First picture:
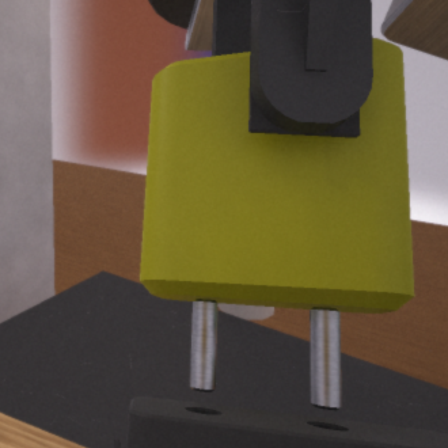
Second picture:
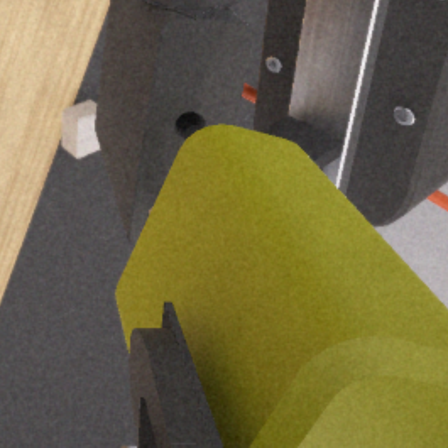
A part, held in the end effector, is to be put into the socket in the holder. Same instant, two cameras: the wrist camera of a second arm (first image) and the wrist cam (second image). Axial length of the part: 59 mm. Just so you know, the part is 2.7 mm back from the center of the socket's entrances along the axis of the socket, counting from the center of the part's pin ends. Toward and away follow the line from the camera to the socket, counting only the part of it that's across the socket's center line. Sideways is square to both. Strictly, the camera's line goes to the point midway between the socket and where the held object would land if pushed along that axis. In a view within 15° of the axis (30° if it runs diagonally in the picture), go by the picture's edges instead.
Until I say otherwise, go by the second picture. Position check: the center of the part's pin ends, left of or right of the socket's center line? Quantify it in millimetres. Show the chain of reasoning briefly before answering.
Tip at x=176, y=174, socket at x=181, y=166
Gap along the axis ≈ 2.7 mm
Pushed straight in, it lands at x=172, y=166
Its miss has a component of 8.2 px left
Scale that way ≈ 5.09 px/mm
Offset = 8.2 / 5.09 = 1.6 mm
=> 1.6 mm left

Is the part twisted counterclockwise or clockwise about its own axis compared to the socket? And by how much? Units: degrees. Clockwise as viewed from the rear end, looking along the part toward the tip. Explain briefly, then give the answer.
Across its tip, its midline runs from x=166, y=171 to x=186, y=176
Matched to the socket, that would run from x=165, y=173 to x=186, y=174
So it's rolled about 13° clockwise
=> 13° clockwise

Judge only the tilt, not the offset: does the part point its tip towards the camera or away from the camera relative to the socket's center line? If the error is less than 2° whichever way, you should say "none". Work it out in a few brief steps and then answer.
Tip at x=176, y=174
50 mm back along its center line: x=299, y=424
If it were straight, that would be at x=299, y=424
The difference has a component of 0.0 px towards the camera
At about 6.06 px/mm, that's 0.0 / 6.06 = 0.0 mm
Its rear end leans asin(0.0 / 50) = 0° that way
=> none

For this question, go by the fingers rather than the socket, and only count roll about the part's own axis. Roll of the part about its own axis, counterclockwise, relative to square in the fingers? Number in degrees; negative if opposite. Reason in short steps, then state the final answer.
Across its tip, its midline runs from x=166, y=171 to x=186, y=176
Square in the fingers, that would run from x=165, y=174 to x=186, y=173
So it's rolled about 17° clockwise
=> -17
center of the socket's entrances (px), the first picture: x=264, y=418
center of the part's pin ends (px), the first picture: x=261, y=398
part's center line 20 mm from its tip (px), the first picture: x=262, y=278
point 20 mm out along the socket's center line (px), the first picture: x=265, y=293
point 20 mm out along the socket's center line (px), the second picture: x=216, y=233
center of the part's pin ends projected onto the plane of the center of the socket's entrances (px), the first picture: x=260, y=415
